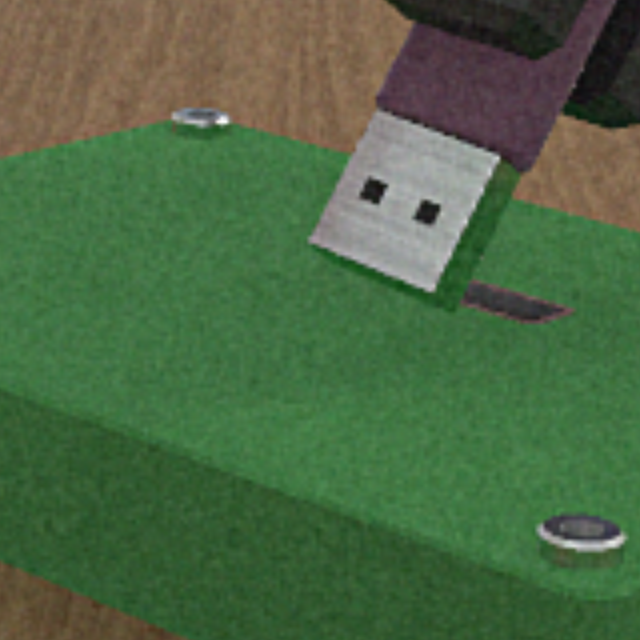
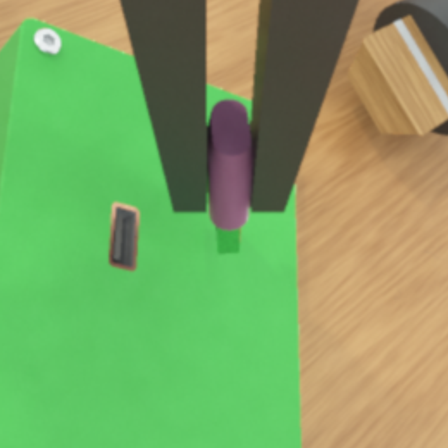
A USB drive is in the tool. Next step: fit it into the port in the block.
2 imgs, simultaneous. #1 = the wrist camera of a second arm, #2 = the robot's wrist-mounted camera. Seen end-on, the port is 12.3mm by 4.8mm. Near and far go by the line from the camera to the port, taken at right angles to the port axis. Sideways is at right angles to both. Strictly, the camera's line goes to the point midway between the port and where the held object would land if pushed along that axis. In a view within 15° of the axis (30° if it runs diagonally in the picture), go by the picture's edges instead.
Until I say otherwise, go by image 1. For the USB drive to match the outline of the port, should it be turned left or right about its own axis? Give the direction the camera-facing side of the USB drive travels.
left

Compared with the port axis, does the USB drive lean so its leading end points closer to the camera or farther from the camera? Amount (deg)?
25.3 degrees closer

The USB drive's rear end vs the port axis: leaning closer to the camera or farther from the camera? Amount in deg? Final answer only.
25.3 degrees farther

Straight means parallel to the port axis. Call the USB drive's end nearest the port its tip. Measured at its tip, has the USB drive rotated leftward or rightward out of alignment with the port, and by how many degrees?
Leftward, 23.3°

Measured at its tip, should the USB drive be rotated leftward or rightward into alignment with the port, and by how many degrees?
Rightward, 23.3°

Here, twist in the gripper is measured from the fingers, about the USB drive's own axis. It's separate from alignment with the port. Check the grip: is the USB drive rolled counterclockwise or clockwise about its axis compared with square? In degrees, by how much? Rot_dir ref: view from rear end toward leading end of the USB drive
4.0 degrees counterclockwise

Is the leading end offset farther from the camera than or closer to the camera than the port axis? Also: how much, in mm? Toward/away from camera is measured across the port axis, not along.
19 mm closer

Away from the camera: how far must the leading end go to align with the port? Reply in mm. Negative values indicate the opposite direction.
19

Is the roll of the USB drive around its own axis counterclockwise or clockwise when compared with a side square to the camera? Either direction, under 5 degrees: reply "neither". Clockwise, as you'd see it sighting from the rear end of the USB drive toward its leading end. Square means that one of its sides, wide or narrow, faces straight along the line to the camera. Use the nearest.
clockwise

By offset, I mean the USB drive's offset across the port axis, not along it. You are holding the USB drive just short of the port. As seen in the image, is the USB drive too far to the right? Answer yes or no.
No

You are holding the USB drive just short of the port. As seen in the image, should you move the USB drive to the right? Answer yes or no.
Yes
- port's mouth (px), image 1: (488, 298)
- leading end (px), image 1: (379, 279)
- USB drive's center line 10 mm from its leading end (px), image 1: (438, 163)
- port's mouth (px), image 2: (124, 236)
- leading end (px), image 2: (226, 228)
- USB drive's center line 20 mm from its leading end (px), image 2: (228, 179)
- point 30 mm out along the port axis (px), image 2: (207, 183)
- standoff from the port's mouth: 7 mm
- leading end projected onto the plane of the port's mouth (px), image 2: (208, 238)
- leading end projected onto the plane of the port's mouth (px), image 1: (375, 364)

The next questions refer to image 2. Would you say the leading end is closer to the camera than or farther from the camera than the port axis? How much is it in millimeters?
19 mm farther

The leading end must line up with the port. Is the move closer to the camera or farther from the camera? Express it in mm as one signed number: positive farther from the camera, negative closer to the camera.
-19
